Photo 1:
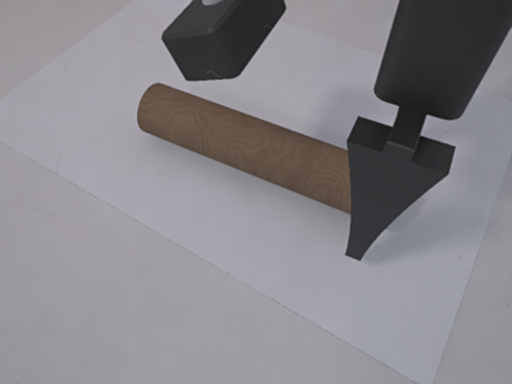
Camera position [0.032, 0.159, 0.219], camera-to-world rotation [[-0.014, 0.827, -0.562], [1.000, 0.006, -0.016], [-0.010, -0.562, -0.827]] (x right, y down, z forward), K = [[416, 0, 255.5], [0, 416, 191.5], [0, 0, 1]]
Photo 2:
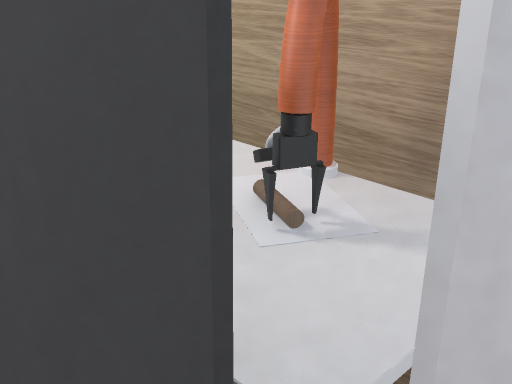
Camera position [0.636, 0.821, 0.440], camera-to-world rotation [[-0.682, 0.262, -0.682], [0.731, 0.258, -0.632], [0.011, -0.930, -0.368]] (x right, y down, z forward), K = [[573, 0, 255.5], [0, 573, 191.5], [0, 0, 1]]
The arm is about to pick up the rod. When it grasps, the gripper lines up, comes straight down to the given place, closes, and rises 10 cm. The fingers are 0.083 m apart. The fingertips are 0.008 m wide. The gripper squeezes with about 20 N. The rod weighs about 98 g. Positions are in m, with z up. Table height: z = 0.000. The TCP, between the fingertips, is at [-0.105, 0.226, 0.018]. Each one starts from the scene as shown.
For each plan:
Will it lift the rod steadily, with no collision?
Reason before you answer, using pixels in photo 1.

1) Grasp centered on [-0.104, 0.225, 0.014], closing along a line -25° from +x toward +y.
Open fingertips: [352, 255] and [392, 148]
Their height above the table: 0.014 m
Way in: clear.
The fingers overlap it by 0.021 m from their tips.
Width at the pads: 0.035 m
Once gripped, the pads press on it head-on.
Weight: about 98 g
Center of mass: [265, 150], 0.072 m horizontally from the middle of where it's gripped
The pads can hold that.
Answer: Yes.

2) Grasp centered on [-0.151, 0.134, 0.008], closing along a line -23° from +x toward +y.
Open fingertips: [195, 190] and [250, 102]
Their height above the table: 0.008 m
Way in: clear.
The fingers overlap it by 0.027 m from their tips.
Width at the pads: 0.035 m
Once gripped, the pads press on it head-on.
Weight: about 98 g
Center of mass: [265, 150], 0.030 m horizontally from the middle of where it's gripped
The pads can hold that.
Answer: Yes.

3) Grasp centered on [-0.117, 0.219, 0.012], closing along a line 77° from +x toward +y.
Open fingertips: [293, 168] and [429, 194]
Their height above the table: 0.012 m
Way in: a finger hits the rod at [289, 140].
Answer: No.

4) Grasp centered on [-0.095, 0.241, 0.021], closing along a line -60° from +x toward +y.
Open fingertips: [347, 236] and [462, 174]
Their height above the table: 0.021 m
Way in: clear.
The fingers overlap it by 0.014 m from their tips.
They only catch its edge, so the first finger pushes it aside.
Answer: No.

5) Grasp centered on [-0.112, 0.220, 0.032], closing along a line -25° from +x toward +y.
Open fingertips: [347, 226] and [390, 119]
Their height above the table: 0.032 m
Way in: clear.
The fingers overlap it by 0.003 m from their tips.
They meet a corner or a slope.
That's too steep for friction to hold.
Answer: No.

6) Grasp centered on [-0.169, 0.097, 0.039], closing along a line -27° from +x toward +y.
Open fingertips: [123, 132] and [198, 51]
Their height above the table: 0.039 m
Way in: clear.
Between the pads: nothing. They close 0.004 m short of it.
Answer: No.
